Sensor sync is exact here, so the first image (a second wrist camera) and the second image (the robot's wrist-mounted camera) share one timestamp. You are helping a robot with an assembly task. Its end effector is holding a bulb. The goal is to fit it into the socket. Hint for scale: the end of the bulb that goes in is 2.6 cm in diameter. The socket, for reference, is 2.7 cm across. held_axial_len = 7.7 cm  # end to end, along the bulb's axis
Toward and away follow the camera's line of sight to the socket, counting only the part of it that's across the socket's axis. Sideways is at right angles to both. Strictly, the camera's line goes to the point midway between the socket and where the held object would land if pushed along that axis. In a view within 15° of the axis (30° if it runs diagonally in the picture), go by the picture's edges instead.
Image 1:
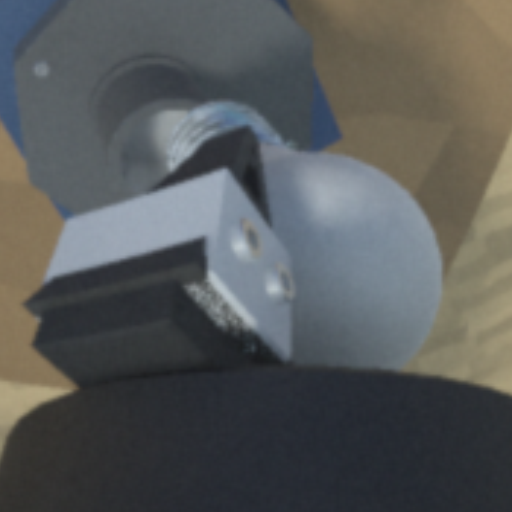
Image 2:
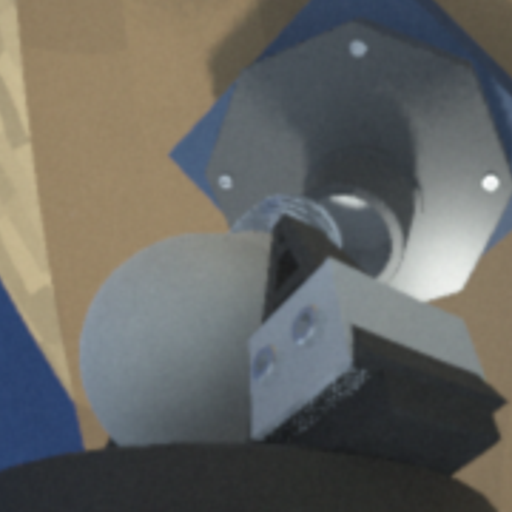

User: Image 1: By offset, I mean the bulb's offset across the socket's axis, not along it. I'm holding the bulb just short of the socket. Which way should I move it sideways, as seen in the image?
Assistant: Left.
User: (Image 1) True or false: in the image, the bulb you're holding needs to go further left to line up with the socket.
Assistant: True
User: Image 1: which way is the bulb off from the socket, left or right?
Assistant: right
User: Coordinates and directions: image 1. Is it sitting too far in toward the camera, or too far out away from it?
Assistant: Too far in toward the camera
